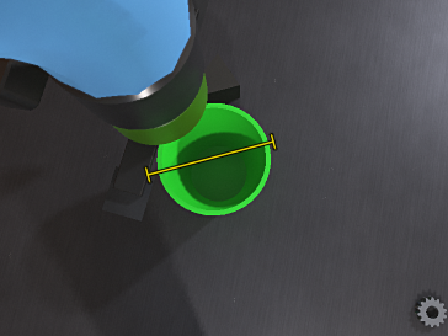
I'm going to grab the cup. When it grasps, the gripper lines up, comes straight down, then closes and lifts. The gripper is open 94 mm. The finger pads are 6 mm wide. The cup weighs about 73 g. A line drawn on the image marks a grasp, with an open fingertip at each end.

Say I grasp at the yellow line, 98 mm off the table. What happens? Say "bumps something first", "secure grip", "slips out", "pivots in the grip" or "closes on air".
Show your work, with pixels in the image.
Open fingertips: (147, 174) and (273, 141)
Way in: clear.
Between the pads: nothing. They close 3 mm short of it.
Answer: closes on air
